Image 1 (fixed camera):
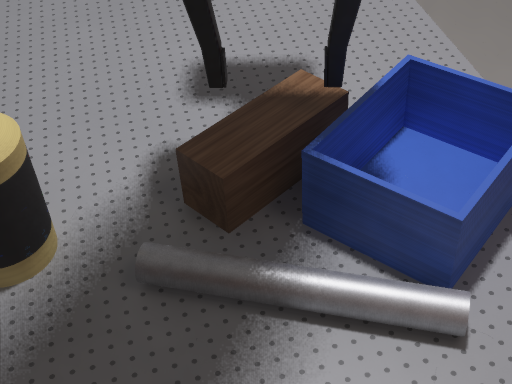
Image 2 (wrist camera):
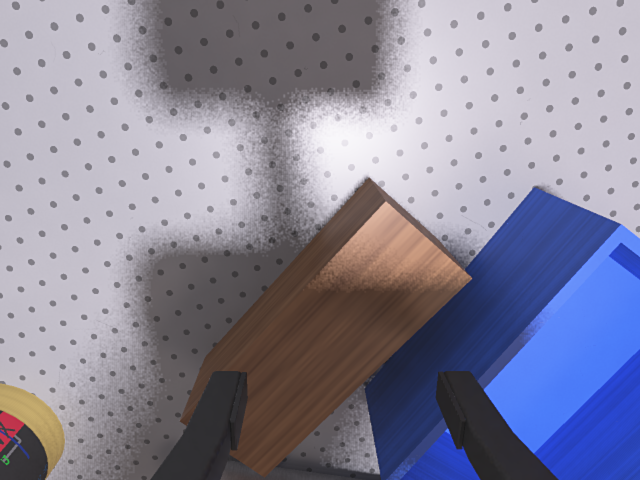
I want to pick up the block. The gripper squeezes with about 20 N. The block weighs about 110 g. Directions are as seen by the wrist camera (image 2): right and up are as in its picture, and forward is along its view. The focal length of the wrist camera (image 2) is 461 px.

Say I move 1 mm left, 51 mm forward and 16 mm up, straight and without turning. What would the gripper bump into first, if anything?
The block

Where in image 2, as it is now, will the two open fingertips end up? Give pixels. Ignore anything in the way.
(264, 305) and (402, 305)
